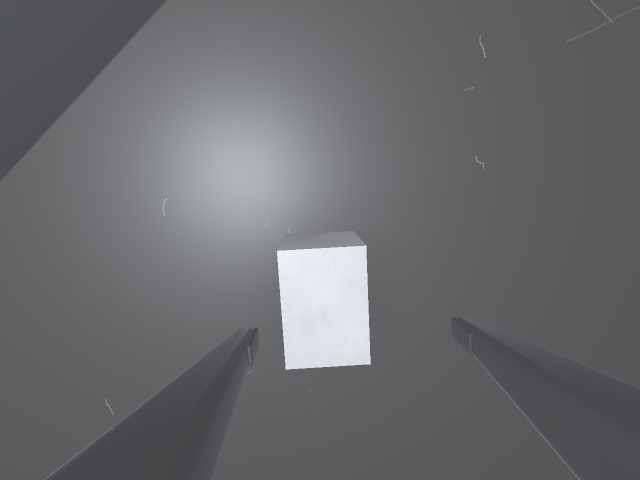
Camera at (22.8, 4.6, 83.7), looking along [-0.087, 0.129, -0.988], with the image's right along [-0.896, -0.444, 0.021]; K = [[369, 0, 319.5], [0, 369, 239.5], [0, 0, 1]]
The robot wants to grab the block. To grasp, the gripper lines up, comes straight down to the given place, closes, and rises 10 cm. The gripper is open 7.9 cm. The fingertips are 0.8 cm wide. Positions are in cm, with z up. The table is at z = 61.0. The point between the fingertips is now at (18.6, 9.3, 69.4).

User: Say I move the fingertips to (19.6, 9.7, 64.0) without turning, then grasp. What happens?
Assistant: It's held firmly, and lifts cleanly.

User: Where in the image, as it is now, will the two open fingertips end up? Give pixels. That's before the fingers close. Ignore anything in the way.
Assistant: (253, 295) and (395, 288)
